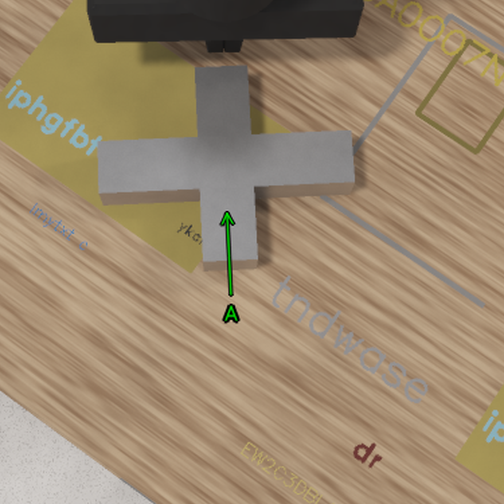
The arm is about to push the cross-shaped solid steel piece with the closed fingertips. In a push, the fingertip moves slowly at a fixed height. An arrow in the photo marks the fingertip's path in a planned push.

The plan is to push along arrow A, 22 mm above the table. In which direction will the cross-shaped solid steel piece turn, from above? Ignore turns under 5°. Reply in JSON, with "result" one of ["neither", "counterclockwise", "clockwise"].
{"result": "neither"}
